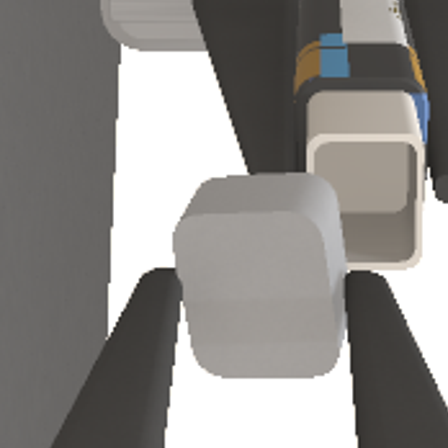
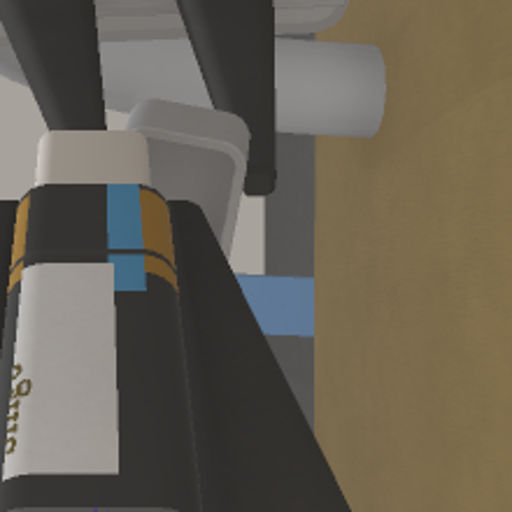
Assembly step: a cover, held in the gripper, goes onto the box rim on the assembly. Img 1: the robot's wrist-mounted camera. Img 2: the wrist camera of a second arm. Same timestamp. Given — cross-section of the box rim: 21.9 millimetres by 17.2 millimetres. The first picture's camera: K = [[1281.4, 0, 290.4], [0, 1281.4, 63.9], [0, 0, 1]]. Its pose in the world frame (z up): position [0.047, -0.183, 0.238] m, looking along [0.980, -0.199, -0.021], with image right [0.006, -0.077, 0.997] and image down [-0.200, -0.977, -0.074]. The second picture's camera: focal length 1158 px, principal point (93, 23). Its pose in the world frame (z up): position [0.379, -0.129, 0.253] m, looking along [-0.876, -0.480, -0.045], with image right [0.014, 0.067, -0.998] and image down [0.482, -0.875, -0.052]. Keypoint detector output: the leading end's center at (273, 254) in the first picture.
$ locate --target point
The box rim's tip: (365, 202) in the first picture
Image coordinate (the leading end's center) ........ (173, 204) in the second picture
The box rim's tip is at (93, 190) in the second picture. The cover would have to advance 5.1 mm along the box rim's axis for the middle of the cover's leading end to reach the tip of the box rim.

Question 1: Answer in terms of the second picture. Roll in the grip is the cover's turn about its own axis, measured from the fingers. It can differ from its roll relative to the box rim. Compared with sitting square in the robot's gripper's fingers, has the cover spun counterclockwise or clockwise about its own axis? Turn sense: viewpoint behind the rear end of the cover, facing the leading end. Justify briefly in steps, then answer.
Across its leading end, its midline runs from (111, 192) to (237, 217)
Square in the fingers, that would run from (110, 201) to (238, 207)
So it's rolled about 9° counterclockwise
So: counterclockwise
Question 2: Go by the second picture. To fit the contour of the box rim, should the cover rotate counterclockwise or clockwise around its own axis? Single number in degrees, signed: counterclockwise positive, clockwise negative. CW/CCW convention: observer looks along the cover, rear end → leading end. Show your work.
Across its leading end, its midline runs from (111, 192) to (237, 217)
Matched to the box rim, that would run from (110, 199) to (238, 210)
So it's rolled about 7° counterclockwise
So: -7
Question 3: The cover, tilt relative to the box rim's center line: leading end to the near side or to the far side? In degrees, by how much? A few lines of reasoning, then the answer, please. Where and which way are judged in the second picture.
Leading end at (173, 204)
10 mm back along its center line: (180, 177)
If it were straight, that would be at (170, 174)
The difference has a component of 3.8 px to the far side
At about 4.97 px/mm, that's 3.8 / 4.97 = 0.8 mm
Its rear end leans asin(0.8 / 10) = 5° that way, so its leading end points to the near side
So: 5 deg to the near side
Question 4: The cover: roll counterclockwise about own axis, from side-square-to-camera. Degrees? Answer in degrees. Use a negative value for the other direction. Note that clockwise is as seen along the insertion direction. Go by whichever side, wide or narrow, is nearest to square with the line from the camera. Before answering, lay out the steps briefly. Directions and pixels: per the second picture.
Across its leading end, its midline runs from (111, 192) to (237, 217)
Square to the camera, that would run from (111, 189) to (236, 219)
So it's rolled about 3° clockwise
So: -3
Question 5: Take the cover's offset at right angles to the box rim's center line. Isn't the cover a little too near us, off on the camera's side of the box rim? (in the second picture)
No
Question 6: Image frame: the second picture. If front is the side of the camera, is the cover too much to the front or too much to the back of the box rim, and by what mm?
Too much to the back, 6.7 mm.
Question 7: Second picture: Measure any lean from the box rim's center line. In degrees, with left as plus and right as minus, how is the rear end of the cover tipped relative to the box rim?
-10°
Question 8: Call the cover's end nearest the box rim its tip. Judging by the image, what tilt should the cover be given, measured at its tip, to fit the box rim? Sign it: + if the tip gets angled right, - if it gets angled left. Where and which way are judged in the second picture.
10°
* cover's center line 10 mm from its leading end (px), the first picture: (259, 289)
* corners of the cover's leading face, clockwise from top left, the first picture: (189, 176), (333, 170), (356, 329), (217, 331)
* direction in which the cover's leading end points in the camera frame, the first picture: [0.19, -0.36, 0.91]
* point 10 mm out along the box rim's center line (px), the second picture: (93, 159)
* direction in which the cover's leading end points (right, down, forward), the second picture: [-0.17, 0.32, -0.93]
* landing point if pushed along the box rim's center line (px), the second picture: (176, 221)
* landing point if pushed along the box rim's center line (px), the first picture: (274, 238)
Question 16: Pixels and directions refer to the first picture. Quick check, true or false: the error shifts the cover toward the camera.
False
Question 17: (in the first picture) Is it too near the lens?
No
